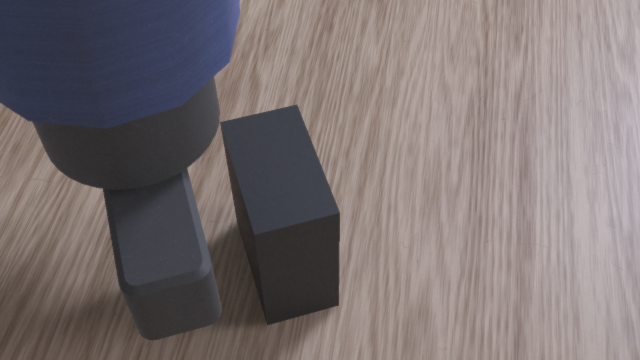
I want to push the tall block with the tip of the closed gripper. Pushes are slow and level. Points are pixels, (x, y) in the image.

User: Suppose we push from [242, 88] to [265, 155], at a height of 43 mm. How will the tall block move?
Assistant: It slides along with almost no turn.
